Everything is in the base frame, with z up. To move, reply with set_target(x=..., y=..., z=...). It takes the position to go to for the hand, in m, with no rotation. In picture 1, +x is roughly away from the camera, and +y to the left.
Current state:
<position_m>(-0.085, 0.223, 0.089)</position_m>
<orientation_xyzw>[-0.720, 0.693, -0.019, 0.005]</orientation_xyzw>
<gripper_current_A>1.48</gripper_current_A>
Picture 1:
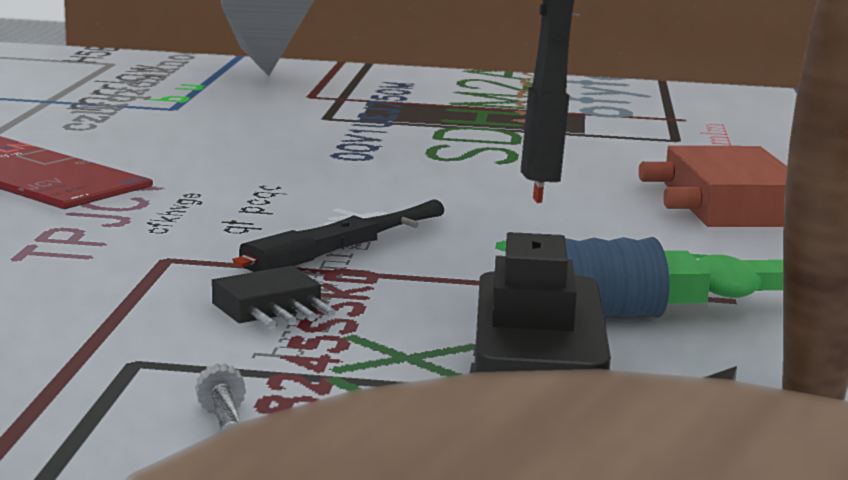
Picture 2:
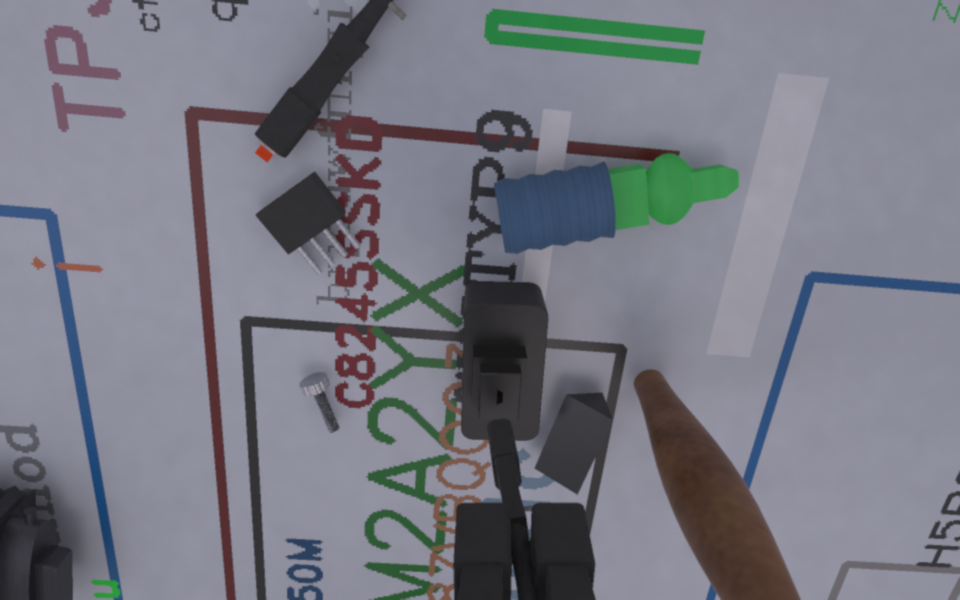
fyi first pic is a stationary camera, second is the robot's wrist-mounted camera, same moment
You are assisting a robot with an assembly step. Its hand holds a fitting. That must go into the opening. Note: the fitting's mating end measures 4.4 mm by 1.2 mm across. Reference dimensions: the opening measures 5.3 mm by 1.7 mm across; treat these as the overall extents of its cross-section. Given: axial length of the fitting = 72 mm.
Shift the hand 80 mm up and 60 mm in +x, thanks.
set_target(x=-0.025, y=0.223, z=0.169)
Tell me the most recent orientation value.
[-0.720, 0.693, -0.019, 0.005]
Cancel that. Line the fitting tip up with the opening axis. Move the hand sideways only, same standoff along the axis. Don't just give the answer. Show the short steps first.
Now at (-0.085, 0.223, 0.089)
Move by (0.003, 0.000, 0.000)
x: -0.085 + 0.003 = -0.082
y: 0.223 + 0.000 = 0.223
z: 0.089 + 0.000 = 0.089
Answer: set_target(x=-0.082, y=0.223, z=0.089)
